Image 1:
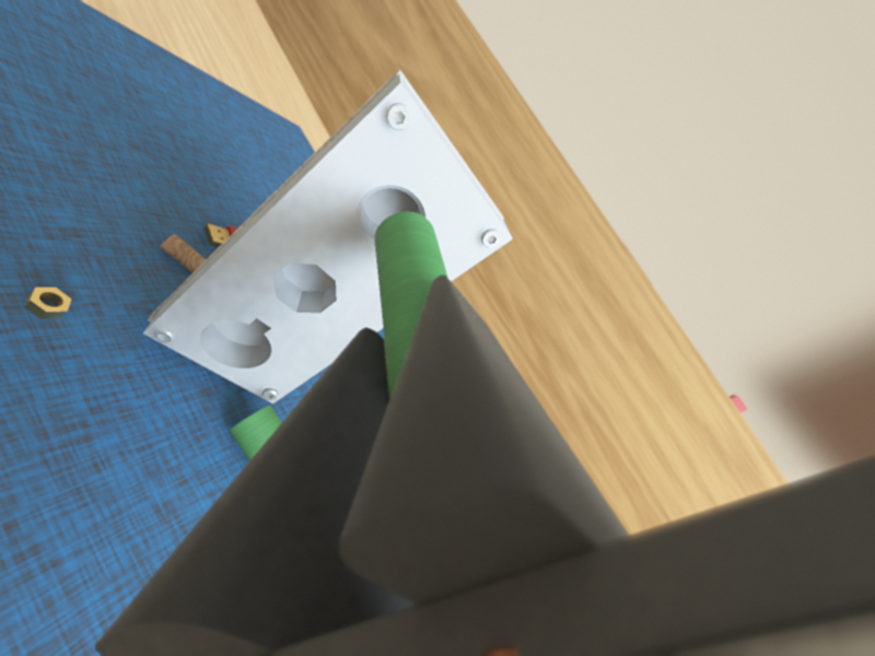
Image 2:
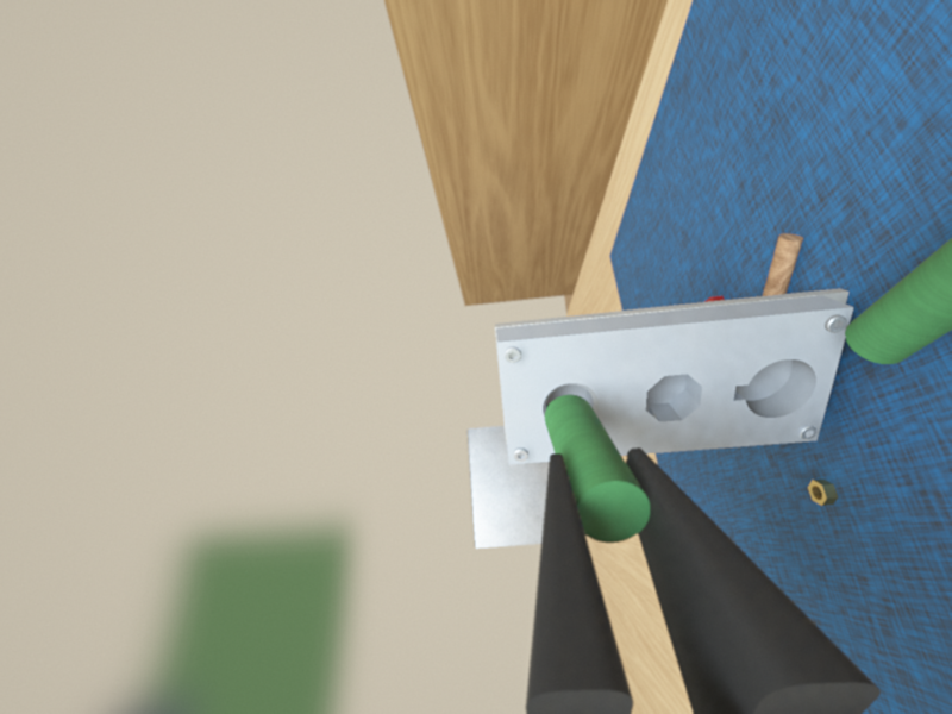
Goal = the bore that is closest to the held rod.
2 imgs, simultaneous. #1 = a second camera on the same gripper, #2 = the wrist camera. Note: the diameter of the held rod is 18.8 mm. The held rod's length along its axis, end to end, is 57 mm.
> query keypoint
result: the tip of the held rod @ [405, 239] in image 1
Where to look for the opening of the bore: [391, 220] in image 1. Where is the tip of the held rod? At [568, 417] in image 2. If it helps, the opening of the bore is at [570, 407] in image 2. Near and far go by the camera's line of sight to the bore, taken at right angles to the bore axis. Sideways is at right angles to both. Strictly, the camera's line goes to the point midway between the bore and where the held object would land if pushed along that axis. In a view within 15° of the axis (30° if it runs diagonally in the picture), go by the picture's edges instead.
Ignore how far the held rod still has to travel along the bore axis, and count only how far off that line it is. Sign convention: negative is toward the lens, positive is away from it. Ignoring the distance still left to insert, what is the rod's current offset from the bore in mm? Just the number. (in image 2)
-4
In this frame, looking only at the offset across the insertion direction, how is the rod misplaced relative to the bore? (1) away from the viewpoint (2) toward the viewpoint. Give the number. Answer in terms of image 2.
2
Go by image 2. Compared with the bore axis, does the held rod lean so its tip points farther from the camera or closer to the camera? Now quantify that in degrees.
farther, 7°
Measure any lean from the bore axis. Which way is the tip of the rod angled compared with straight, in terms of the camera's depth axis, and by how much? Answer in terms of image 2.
Away from the camera, 7°
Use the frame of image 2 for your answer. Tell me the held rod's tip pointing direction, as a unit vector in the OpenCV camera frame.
[0.03, -0.30, 0.95]
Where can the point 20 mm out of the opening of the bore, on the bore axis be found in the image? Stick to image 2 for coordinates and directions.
[580, 435]
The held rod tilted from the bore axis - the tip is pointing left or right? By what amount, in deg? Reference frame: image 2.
left, 3°
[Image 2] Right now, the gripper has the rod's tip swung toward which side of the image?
Left
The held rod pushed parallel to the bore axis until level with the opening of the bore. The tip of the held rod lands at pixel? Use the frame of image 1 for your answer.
[404, 222]
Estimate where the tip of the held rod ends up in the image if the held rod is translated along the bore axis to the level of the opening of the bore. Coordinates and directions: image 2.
[563, 401]
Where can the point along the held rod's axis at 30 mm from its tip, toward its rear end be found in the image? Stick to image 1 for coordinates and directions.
[418, 307]
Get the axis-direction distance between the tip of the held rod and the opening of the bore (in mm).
12 mm
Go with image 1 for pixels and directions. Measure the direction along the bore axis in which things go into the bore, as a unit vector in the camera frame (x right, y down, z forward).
[-0.08, -0.66, 0.75]
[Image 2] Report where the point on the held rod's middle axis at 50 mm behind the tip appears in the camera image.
[604, 495]
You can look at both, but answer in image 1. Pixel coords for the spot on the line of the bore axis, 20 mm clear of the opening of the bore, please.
[391, 250]
